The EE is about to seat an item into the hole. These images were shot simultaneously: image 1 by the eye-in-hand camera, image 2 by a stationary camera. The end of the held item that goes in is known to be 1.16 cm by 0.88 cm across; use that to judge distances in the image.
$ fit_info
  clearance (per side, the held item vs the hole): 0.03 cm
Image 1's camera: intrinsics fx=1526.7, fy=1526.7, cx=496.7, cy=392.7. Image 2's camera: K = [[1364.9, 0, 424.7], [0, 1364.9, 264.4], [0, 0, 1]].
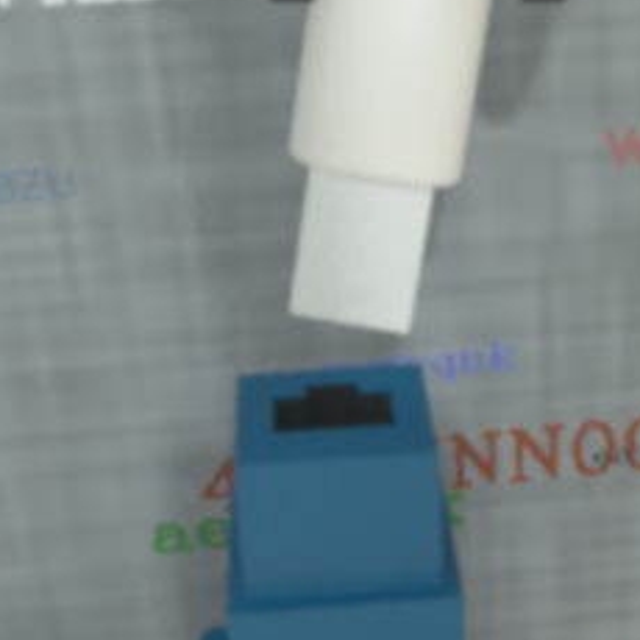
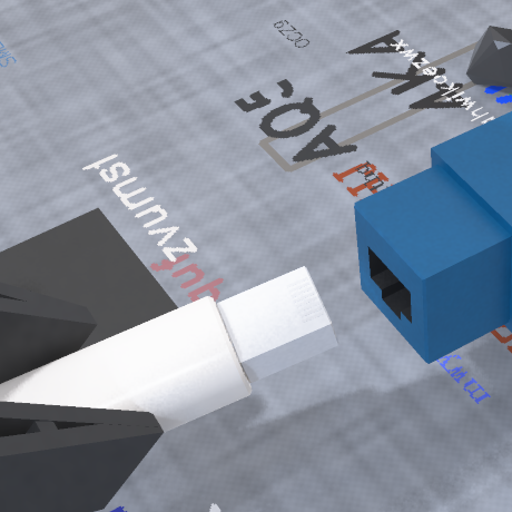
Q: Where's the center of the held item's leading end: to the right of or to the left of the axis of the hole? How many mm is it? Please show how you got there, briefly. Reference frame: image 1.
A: Leading end at (351, 315), hole at (333, 411)
Gap along the axis ≈ 10.8 mm
Pushed straight in, it lands at (356, 409)
Its miss has a component of 23.0 px to the right
Scale that way ≈ 9.79 px/mm
Offset = 23.0 / 9.79 = 2.3 mm
Answer: 2.3 mm right
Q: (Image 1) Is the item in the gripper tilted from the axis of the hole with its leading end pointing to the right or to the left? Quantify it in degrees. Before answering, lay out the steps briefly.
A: Leading end at (351, 315)
30 mm back along its center line: (399, 9)
If it were straight, that would be at (335, 15)
The difference has a component of 65.6 px to the right
At about 10.97 px/mm, that's 65.6 / 10.97 = 6.0 mm
Its back end leans asin(6.0 / 30) = 12° that way, so its leading end points to the left
Answer: 12° left
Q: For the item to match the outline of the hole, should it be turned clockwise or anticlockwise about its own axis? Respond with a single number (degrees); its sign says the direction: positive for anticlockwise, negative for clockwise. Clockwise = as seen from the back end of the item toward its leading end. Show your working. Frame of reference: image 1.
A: Across its leading end, its midline runs from (293, 305) to (408, 325)
Matched to the hole, that would run from (292, 307) to (408, 323)
So it's rolled about 8° clockwise
Answer: 8
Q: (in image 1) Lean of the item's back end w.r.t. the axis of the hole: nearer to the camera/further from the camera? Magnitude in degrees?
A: 10° further
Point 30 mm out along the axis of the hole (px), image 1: (316, 131)
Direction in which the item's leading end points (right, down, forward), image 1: [-0.18, 0.93, 0.31]
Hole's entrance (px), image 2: (389, 284)
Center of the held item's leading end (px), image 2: (322, 305)
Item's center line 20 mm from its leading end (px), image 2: (202, 356)
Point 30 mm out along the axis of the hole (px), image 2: (219, 368)
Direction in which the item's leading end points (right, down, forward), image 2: [0.91, -0.39, 0.12]
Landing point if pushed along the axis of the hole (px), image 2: (381, 276)
